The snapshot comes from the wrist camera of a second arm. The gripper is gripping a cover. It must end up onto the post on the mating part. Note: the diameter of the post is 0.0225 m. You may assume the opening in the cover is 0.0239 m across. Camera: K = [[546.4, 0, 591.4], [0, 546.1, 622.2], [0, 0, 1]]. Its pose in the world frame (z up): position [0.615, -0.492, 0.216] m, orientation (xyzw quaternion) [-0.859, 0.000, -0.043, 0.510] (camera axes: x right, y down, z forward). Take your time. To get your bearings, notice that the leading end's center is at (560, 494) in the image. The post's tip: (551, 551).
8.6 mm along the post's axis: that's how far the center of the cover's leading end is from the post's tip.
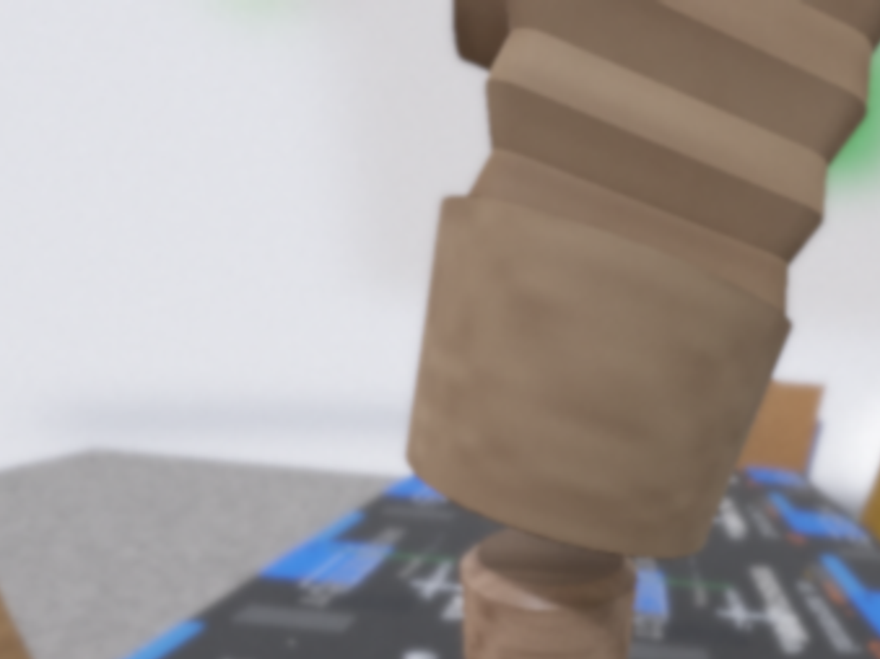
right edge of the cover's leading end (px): (699, 533)
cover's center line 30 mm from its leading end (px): (650, 170)
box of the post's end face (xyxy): [476, 524, 624, 585]
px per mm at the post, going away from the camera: 3.2
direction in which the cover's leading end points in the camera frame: [-0.29, 0.85, 0.43]
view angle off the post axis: 66 degrees
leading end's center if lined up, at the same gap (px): (553, 484)
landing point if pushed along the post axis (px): (557, 563)
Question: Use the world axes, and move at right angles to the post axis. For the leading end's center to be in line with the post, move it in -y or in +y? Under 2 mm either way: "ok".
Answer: +y
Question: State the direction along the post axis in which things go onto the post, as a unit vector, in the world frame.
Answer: [0.00, 0.04, -1.00]
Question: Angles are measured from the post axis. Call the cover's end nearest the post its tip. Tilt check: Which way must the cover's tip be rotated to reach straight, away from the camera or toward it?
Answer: The tip must be rotated 4° away from the camera.
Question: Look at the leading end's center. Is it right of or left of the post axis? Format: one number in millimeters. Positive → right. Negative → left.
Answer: +1
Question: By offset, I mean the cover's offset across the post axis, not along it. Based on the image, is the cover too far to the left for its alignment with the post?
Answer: No
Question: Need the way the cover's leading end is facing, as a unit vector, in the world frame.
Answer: [-0.22, -0.02, -0.98]
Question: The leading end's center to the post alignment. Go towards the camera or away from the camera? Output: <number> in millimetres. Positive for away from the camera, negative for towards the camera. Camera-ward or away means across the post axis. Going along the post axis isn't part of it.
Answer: +3
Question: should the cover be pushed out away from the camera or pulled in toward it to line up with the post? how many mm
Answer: pushed out away from the camera, 3 mm
